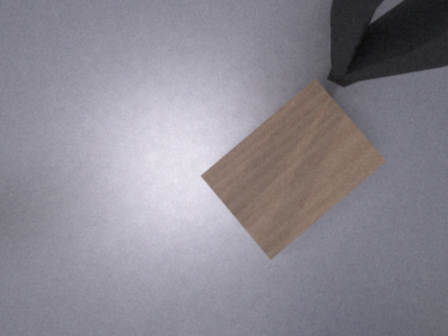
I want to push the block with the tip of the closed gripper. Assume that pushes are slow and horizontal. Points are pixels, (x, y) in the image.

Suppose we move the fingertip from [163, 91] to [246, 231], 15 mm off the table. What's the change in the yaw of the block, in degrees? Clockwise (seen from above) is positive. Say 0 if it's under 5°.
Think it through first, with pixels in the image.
In the image, it goes mostly down.
The center of mass is at [290, 167].
The push's line passes left of the center of mass.
Pushing down, left of the center of mass, turns it counterclockwise.
Answer: -46
